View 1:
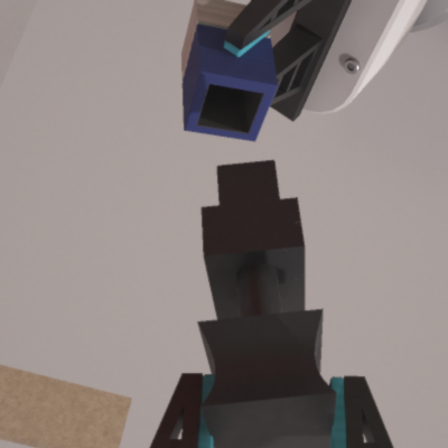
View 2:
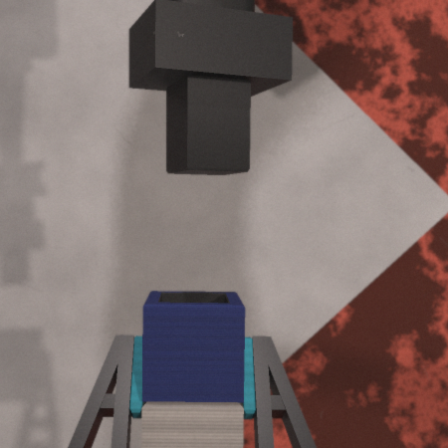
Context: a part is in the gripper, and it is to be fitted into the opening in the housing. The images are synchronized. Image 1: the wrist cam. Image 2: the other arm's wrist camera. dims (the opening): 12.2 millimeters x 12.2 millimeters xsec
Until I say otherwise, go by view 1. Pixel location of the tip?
(247, 181)
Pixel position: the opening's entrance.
(229, 109)
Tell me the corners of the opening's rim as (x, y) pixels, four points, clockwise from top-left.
(209, 84), (263, 93), (248, 133), (197, 125)
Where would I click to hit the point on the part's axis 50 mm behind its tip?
(270, 409)
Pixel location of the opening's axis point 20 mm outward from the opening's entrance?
(235, 175)
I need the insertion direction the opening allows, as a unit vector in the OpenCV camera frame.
[-0.09, -0.82, 0.56]
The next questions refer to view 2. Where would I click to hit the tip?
(206, 172)
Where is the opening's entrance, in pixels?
(193, 297)
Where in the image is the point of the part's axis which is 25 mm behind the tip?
(207, 32)
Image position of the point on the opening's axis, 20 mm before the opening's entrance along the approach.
(195, 189)
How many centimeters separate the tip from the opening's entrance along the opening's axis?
2.3 cm
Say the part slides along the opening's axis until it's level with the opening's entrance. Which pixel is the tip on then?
(205, 298)
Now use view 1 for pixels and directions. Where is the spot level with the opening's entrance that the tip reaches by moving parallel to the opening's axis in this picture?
(239, 104)
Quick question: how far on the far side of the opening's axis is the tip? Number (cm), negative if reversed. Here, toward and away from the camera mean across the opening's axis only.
-0.1
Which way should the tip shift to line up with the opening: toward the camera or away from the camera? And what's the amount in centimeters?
Away, 0.1 cm
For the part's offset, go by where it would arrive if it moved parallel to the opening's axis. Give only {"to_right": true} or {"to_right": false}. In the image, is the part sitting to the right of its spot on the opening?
{"to_right": true}
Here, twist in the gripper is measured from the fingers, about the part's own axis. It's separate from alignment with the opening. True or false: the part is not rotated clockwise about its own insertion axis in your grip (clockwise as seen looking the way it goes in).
True
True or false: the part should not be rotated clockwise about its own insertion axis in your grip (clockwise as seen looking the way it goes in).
False
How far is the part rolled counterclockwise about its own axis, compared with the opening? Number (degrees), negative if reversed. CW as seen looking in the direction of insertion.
20.1
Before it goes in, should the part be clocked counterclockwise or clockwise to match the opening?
clockwise
